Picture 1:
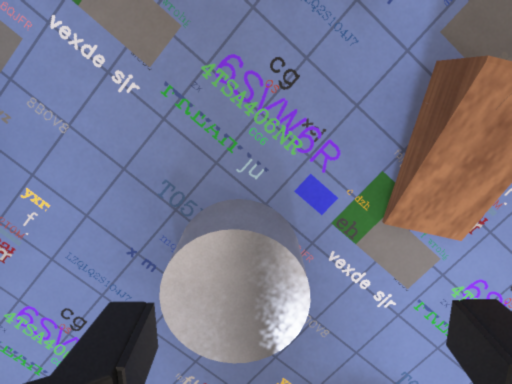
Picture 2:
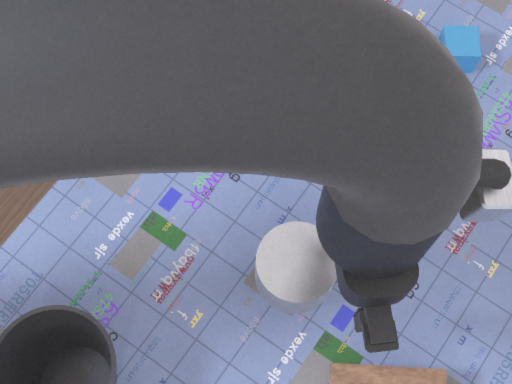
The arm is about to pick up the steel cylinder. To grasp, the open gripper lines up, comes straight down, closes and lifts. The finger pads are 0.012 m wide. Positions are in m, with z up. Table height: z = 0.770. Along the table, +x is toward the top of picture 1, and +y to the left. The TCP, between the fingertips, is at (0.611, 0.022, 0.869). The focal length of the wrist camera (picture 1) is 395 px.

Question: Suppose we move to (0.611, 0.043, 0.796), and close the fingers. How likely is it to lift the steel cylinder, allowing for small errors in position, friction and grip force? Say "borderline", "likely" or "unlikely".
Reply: unlikely
